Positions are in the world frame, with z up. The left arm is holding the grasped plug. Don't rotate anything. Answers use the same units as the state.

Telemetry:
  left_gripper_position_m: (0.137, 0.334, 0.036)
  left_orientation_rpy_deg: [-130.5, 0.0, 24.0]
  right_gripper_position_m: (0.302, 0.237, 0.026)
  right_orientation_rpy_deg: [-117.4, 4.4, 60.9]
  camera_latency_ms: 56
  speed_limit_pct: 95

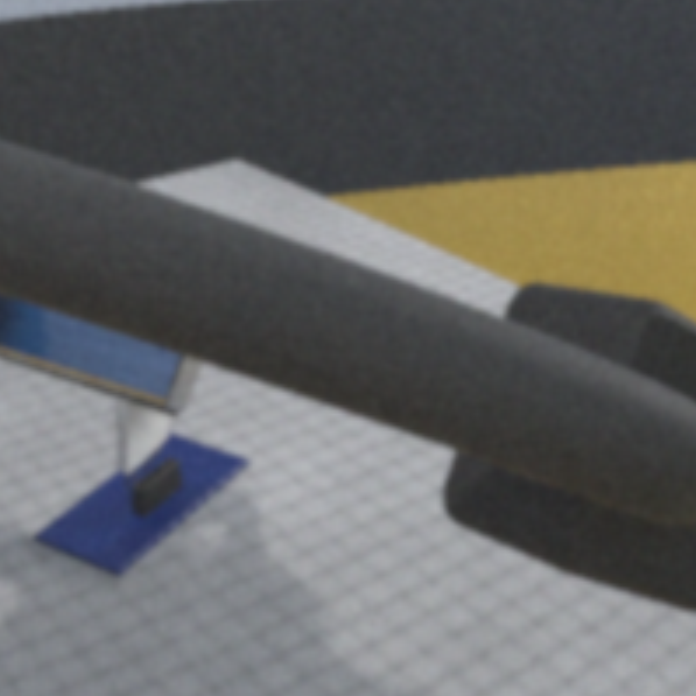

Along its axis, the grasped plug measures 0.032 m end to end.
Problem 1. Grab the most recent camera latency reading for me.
56 ms
